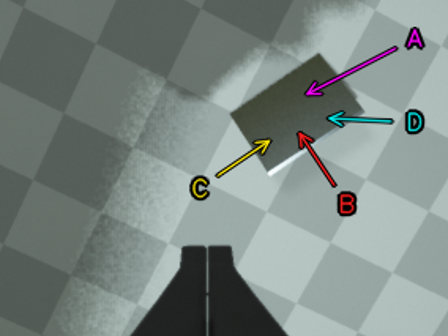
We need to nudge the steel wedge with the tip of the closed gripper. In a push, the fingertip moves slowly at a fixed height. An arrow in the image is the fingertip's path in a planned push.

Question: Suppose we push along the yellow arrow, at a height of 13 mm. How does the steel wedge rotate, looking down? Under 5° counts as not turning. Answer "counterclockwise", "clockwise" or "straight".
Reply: straight
